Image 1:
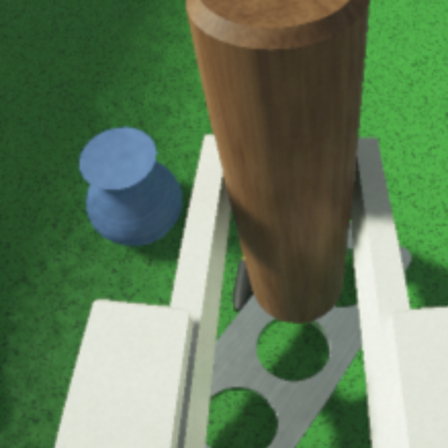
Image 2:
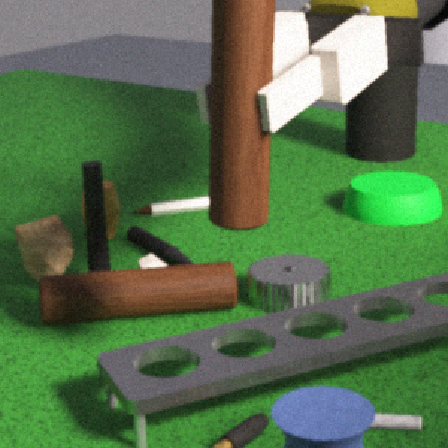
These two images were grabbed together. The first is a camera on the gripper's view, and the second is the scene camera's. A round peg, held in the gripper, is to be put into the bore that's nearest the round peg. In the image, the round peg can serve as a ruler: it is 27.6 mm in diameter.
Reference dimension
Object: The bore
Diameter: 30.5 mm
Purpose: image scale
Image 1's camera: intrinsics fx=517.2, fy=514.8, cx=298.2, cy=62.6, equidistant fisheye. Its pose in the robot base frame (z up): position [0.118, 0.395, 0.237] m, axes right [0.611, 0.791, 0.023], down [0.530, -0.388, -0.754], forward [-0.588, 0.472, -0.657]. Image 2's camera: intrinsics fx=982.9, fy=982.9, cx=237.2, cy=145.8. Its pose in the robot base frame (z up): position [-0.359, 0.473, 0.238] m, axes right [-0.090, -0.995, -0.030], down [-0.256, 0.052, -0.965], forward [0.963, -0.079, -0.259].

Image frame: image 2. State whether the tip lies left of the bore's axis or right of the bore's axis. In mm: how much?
left, 1.2 mm
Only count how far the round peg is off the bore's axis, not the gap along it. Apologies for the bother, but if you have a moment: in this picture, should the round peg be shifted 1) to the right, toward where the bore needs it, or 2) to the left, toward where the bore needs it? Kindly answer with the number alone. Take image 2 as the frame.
1
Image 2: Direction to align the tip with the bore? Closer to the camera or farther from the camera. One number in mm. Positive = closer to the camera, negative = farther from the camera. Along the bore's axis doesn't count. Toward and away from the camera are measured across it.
-1.2
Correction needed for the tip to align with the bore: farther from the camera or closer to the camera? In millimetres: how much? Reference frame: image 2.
farther, 1.2 mm
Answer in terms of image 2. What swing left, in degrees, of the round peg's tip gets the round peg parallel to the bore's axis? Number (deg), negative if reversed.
-3
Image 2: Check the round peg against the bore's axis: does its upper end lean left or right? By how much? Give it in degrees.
right, 3°
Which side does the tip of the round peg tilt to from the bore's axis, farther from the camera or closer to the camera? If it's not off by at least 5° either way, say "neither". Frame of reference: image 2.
neither
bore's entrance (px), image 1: [293, 347]
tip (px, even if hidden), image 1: [297, 284]
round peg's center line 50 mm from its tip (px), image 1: [291, 200]
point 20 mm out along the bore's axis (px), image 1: [294, 331]
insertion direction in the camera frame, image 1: [-0.02, 0.75, 0.66]
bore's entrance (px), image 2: [244, 342]
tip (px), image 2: [237, 222]
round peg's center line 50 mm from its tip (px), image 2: [240, 116]
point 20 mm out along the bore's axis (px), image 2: [243, 304]
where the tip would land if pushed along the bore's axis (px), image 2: [241, 344]
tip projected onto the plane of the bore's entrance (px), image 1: [294, 343]
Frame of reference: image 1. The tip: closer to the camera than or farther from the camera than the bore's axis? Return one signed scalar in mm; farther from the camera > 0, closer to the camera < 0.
1.7
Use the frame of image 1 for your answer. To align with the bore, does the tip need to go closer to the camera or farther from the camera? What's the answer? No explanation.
closer
